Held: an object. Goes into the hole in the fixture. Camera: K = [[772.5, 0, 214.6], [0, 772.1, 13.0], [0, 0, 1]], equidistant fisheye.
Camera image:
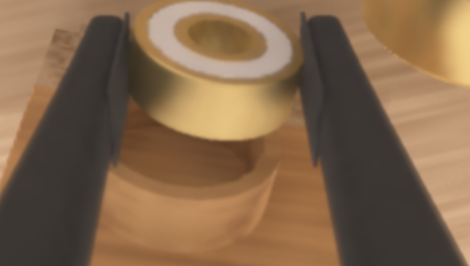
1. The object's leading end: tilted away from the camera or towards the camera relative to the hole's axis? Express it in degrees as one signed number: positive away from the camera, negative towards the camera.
0.0
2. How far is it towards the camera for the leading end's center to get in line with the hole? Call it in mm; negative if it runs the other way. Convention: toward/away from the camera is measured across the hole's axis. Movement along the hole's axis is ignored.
-0.5
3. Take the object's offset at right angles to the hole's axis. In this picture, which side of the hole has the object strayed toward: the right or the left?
It has strayed toward the right.
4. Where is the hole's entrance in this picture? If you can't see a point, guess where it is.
[181, 131]
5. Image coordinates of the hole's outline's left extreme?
[101, 113]
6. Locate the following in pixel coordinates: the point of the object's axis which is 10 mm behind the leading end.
[220, 36]
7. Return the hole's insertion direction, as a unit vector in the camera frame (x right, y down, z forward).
[-0.18, 0.87, 0.46]
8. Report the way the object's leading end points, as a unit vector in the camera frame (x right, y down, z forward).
[-0.18, 0.87, 0.46]
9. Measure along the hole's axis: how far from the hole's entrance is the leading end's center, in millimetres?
10.5 mm
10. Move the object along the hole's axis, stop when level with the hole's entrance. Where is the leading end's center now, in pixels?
[199, 136]
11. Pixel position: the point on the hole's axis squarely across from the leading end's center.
[191, 82]
